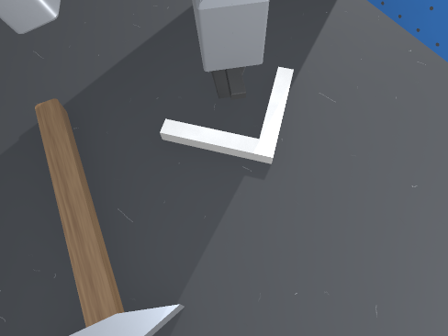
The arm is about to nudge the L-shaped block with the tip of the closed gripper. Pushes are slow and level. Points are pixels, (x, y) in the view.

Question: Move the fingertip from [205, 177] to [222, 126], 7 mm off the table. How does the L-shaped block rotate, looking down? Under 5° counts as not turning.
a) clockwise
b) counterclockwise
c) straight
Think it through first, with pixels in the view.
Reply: In the view, it goes mostly up.
The center of mass is at [245, 124].
The push's line passes left of the center of mass.
Pushing up, left of the center of mass, turns it clockwise.
Answer: a
